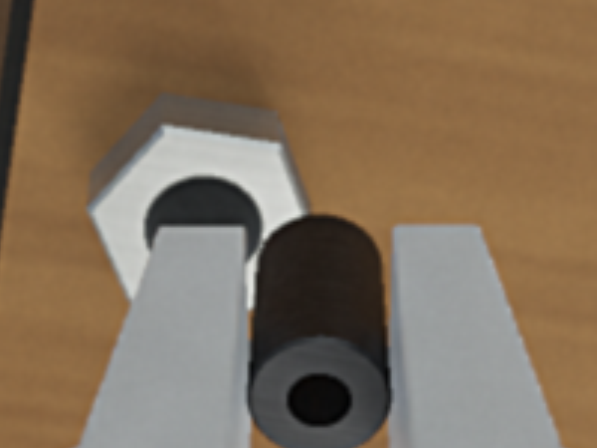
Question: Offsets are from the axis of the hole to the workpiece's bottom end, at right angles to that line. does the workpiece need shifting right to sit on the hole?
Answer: no
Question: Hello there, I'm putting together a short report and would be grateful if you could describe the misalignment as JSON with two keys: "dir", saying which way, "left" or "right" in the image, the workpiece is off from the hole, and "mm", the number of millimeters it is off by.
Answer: {"dir": "right", "mm": 7.7}
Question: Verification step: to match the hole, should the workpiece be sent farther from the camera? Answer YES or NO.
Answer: YES
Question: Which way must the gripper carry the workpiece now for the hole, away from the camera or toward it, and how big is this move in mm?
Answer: Away from the camera, 3.7 mm.
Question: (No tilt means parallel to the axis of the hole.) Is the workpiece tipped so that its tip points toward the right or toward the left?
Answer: Its tip points toward the right.
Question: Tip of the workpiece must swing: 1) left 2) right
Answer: 1
